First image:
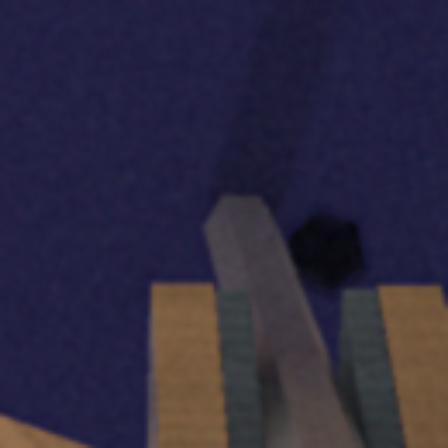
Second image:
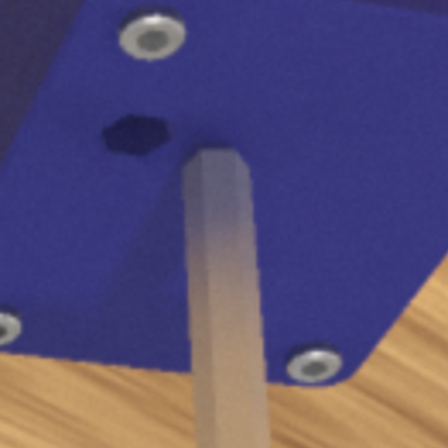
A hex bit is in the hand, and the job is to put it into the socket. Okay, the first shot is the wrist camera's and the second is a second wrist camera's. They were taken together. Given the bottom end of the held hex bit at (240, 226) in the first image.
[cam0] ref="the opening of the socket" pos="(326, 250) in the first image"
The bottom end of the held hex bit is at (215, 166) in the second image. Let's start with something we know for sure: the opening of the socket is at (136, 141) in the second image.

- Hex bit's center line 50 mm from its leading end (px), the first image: (303, 416)
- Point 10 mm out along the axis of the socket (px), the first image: (328, 265)
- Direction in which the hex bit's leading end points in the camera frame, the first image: [0.02, -0.03, 1.00]
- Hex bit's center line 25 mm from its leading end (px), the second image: (232, 429)
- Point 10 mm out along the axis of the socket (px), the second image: (150, 248)
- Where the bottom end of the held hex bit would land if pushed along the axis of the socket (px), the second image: (213, 150)
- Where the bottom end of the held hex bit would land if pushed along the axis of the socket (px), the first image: (240, 224)
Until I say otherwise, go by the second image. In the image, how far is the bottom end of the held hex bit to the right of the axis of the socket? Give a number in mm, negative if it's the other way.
5.7
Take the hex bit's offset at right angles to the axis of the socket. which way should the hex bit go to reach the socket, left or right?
left
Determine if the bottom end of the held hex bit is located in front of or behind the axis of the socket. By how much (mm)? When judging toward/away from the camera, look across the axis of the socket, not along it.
Behind, 2.5 mm
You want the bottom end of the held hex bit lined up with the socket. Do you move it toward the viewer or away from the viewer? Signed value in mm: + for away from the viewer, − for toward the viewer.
-2.5
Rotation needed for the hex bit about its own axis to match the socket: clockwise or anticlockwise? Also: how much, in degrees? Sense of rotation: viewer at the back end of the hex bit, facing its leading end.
Clockwise, 18°
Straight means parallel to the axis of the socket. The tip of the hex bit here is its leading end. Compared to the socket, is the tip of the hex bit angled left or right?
Right.
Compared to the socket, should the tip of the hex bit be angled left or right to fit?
Left.
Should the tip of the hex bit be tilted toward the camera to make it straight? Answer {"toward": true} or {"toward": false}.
{"toward": true}
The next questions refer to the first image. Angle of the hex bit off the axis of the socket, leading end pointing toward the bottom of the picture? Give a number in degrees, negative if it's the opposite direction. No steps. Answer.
-6
